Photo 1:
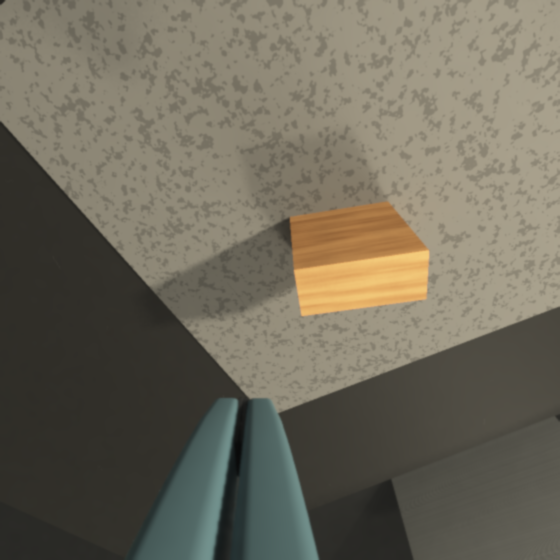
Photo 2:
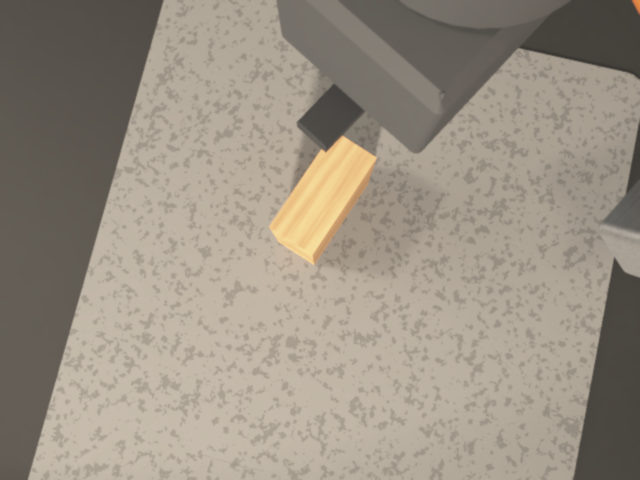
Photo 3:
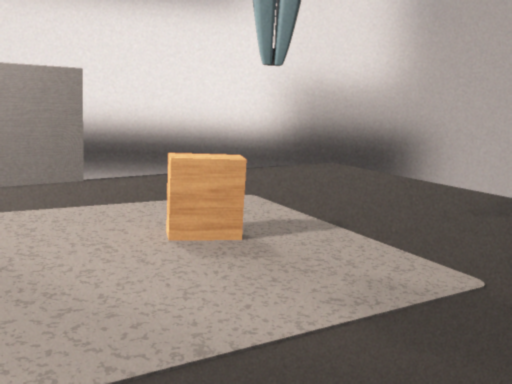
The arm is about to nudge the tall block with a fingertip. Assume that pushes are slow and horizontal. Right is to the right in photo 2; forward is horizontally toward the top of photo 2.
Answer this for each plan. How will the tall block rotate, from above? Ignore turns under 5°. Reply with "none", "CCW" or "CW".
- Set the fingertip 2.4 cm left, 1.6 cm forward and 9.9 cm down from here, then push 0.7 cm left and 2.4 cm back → none
